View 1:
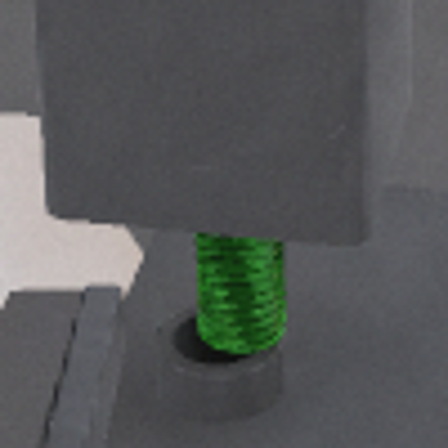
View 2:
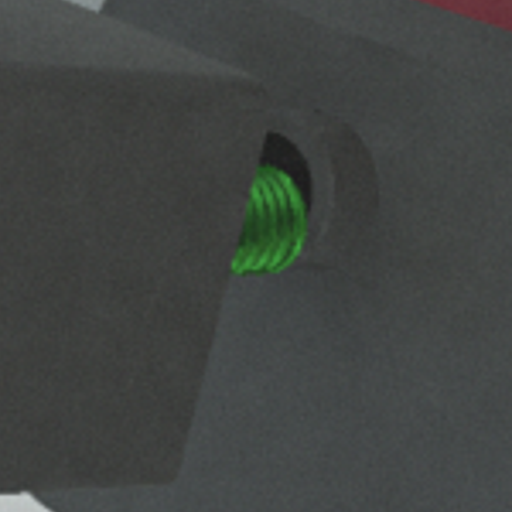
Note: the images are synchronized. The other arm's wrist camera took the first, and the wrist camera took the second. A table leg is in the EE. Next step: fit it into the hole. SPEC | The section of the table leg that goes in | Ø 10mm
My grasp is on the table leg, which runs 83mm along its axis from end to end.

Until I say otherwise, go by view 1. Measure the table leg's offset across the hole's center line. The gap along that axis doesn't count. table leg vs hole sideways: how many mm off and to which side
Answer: 2.7 mm, right
